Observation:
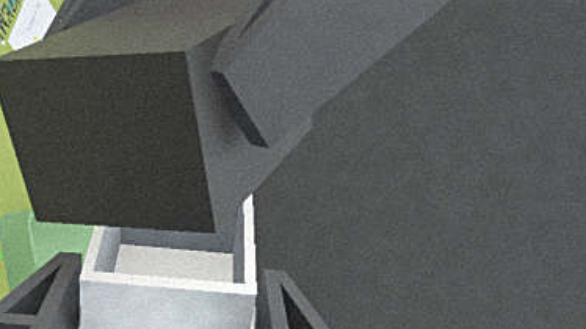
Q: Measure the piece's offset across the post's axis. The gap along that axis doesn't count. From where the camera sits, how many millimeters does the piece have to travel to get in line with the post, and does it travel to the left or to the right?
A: 1 mm, to the left

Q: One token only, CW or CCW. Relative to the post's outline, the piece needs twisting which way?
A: CCW

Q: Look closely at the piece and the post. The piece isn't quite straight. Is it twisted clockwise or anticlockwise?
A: clockwise

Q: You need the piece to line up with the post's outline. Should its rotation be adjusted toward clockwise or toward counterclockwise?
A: It should be adjusted toward counterclockwise.

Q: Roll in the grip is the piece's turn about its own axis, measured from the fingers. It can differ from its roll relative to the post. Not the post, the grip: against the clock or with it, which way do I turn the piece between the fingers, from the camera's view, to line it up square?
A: with

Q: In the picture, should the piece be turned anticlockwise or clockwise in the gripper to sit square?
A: clockwise

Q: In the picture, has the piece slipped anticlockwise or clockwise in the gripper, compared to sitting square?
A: anticlockwise

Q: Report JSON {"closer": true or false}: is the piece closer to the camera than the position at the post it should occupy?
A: {"closer": false}

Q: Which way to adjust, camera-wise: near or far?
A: Near.

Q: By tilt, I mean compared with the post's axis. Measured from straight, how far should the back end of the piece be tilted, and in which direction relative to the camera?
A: 8°, toward the camera

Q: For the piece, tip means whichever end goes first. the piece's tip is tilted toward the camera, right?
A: yes

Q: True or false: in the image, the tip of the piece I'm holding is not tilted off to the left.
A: True

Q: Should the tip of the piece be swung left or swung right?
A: It should be swung left.
